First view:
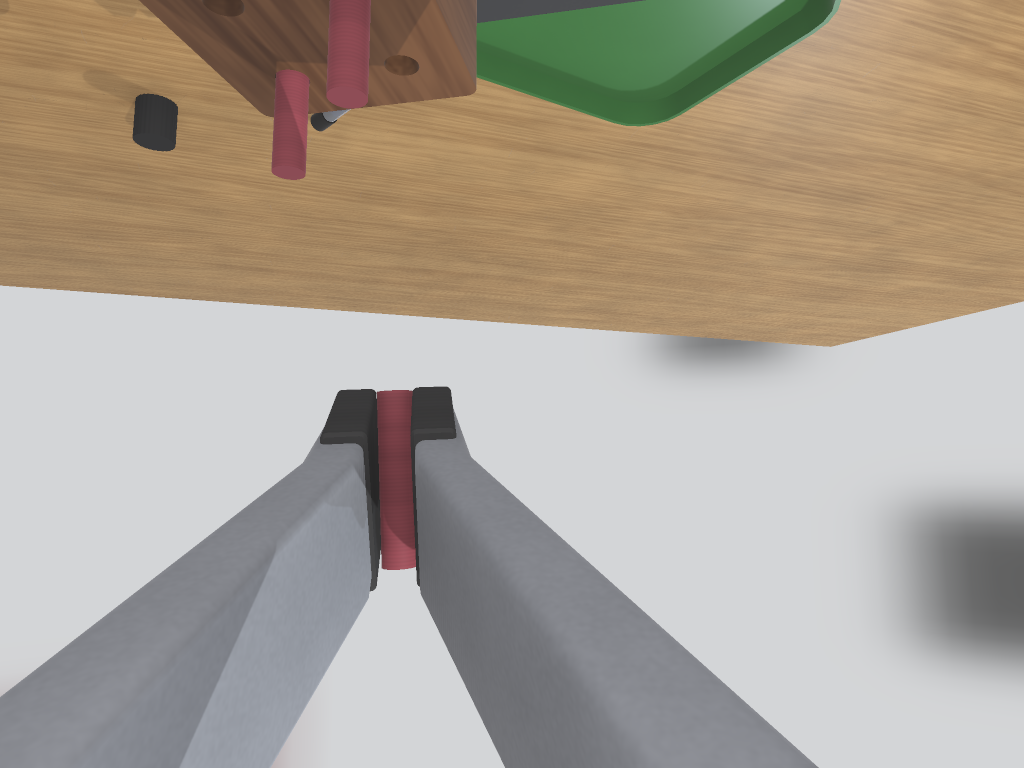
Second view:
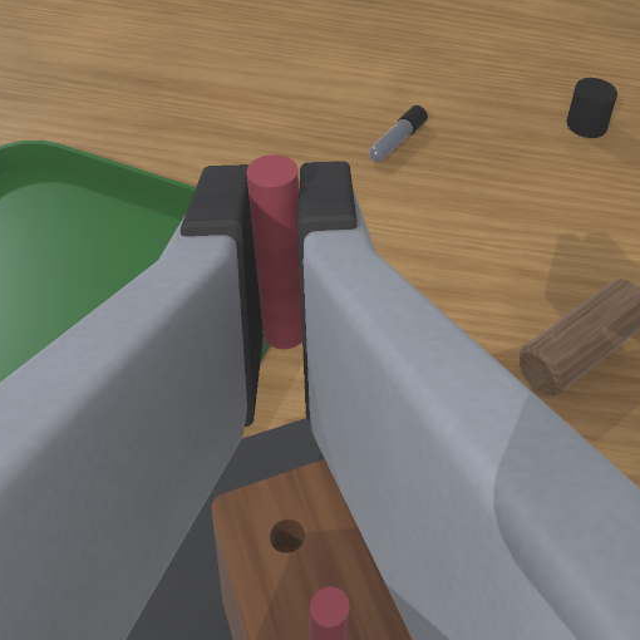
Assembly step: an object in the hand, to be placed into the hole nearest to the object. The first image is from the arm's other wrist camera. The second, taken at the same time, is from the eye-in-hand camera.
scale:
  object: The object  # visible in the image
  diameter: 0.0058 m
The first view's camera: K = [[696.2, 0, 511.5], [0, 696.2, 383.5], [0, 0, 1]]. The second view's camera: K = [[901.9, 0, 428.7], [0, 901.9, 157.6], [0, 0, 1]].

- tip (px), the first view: (394, 391)
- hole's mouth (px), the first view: (401, 65)
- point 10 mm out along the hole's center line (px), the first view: (400, 119)
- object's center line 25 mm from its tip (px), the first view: (399, 545)
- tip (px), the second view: (285, 332)
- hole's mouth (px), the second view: (287, 535)
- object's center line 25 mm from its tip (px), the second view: (274, 192)
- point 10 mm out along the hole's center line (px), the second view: (287, 507)
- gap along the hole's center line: 57.8 mm
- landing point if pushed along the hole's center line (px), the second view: (287, 535)
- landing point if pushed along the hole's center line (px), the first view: (401, 66)
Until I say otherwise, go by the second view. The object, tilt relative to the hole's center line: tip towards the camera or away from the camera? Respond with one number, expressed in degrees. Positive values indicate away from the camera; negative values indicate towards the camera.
-3
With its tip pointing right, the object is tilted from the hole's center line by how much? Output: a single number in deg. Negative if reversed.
+3
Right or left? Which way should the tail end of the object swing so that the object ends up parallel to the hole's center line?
right
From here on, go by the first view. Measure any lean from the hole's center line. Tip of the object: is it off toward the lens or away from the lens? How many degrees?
Toward the lens, 2°
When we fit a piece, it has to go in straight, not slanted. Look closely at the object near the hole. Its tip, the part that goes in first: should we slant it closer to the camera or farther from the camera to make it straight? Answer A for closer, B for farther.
B
